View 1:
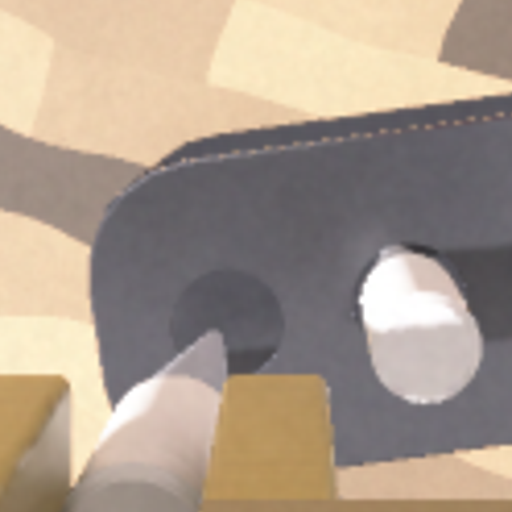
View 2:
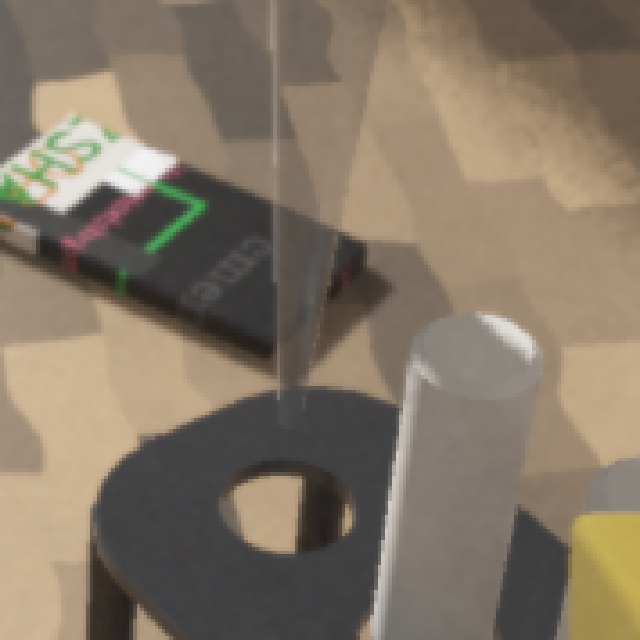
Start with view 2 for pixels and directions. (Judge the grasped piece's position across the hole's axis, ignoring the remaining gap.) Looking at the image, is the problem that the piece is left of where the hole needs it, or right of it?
It's left of it.
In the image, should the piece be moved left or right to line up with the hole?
Right
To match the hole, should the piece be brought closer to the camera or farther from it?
Closer
